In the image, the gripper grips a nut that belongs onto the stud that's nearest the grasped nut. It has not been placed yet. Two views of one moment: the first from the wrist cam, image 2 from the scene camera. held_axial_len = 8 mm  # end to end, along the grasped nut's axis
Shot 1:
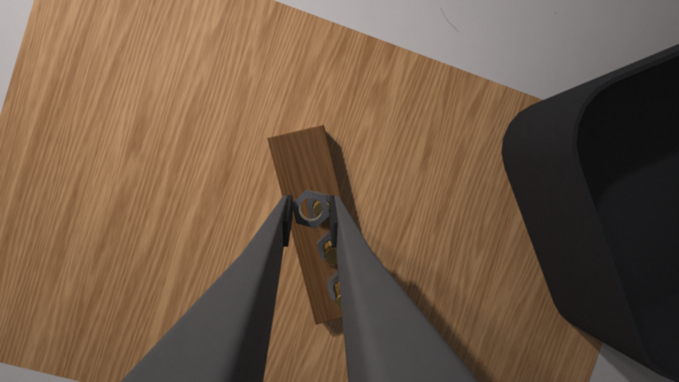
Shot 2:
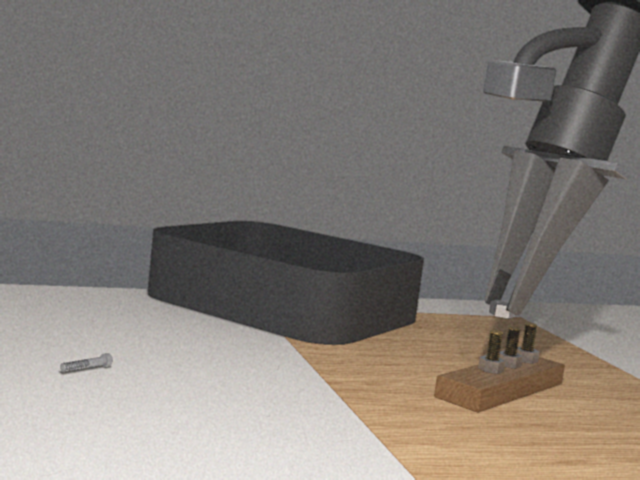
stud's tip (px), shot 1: (322, 210)
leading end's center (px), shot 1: (311, 207)
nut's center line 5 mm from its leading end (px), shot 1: (311, 208)
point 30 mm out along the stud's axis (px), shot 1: (323, 218)
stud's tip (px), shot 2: (496, 331)
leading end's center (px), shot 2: (501, 314)
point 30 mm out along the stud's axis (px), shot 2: (502, 291)
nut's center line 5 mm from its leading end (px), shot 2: (502, 308)
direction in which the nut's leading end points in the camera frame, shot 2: [-0.14, 0.97, 0.18]
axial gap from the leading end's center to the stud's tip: 14 mm
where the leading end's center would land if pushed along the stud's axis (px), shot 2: (498, 333)
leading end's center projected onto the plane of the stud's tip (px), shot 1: (311, 204)

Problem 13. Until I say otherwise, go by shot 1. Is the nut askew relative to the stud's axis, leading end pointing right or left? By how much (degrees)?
right, 2 degrees

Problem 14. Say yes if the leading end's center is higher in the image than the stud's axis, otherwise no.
yes

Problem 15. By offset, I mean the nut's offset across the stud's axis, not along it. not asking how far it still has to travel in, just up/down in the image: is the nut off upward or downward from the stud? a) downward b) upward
b

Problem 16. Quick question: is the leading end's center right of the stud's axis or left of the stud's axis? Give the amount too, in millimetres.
left, 5 mm
